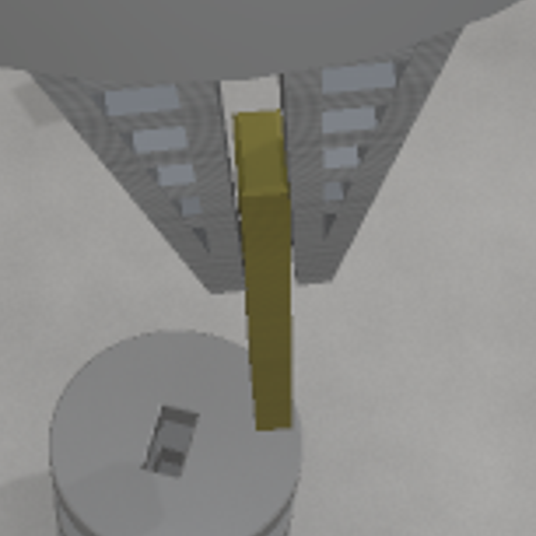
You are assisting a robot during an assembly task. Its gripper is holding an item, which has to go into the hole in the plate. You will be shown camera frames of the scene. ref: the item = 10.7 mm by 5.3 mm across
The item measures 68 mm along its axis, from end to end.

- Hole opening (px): (170, 439)
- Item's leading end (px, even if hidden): (271, 397)
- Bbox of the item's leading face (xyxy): [254, 367, 288, 428]
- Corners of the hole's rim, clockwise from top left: (162, 404), (197, 413), (179, 476), (142, 467)
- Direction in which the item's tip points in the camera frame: [0.02, 0.47, 0.88]
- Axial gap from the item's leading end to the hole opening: 10.6 mm
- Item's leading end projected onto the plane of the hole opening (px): (266, 430)
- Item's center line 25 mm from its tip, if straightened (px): (283, 308)
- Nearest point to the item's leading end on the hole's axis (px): (171, 407)

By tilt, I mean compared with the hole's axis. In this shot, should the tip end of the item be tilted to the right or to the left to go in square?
It should be tilted to the left.

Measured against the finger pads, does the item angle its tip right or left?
Left

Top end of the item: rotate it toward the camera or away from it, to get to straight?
Away

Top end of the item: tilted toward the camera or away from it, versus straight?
Toward

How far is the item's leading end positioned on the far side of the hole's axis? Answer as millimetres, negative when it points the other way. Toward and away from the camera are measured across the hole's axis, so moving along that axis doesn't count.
2.8

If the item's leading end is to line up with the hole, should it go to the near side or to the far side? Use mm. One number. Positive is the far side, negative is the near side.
-2.8

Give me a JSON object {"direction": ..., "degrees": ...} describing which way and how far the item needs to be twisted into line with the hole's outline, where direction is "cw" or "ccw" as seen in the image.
{"direction": "cw", "degrees": 19}
